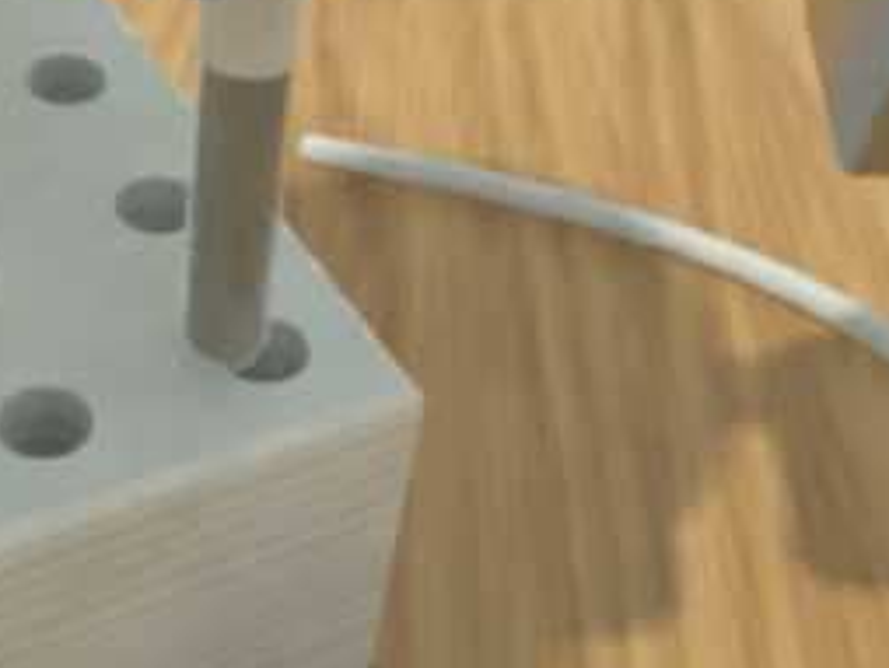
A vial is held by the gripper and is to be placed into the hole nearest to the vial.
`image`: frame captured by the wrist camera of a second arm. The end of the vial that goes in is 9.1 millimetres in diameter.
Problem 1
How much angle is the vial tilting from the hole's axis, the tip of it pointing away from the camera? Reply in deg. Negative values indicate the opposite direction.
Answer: 0
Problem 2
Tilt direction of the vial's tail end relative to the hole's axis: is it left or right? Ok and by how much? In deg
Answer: 0 degrees
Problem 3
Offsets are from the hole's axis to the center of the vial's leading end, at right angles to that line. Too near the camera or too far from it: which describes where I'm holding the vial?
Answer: Too near the camera.
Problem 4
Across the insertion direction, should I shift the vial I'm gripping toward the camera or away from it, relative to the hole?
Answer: I should shift it away from the camera.
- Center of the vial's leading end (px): x=222, y=343
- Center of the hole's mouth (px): x=263, y=349
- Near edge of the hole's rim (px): x=260, y=382
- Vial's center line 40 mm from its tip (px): x=250, y=16
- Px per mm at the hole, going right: 9.5
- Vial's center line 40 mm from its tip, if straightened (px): x=251, y=16
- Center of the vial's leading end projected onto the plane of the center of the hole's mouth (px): x=220, y=370
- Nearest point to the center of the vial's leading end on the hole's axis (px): x=266, y=322
